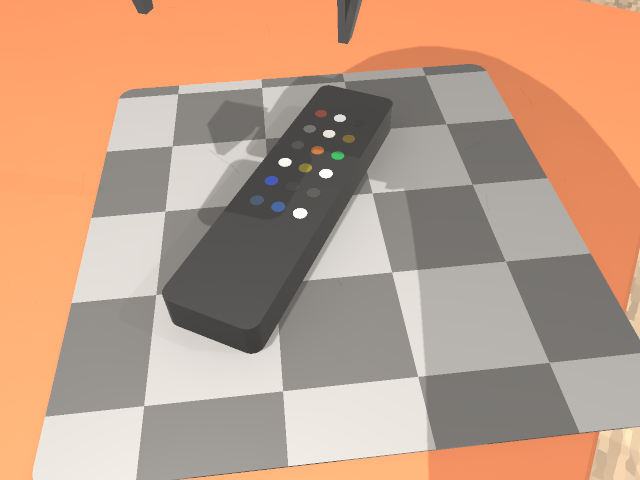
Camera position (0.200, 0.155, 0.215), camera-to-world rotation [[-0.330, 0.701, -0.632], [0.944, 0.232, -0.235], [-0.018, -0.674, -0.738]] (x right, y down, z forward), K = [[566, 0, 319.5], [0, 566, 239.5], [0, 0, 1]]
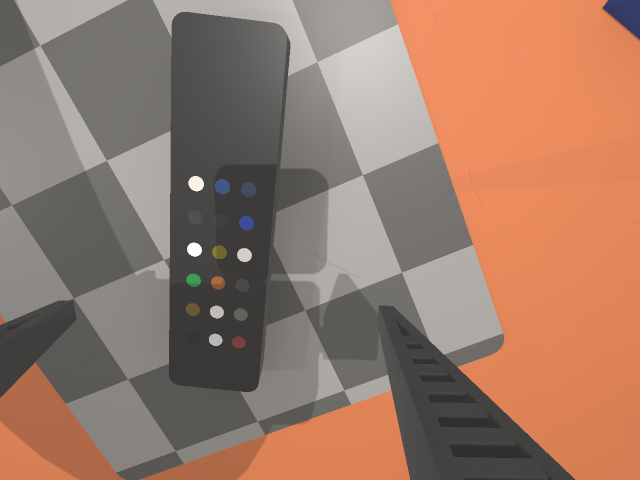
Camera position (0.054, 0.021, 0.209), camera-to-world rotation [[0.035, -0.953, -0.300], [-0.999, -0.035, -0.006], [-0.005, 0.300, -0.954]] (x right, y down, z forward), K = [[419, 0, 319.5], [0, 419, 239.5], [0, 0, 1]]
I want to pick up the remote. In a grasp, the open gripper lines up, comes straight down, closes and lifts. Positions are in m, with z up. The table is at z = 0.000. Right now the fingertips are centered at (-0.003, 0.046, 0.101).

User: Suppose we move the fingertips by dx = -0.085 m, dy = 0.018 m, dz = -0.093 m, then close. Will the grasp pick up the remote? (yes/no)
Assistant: yes
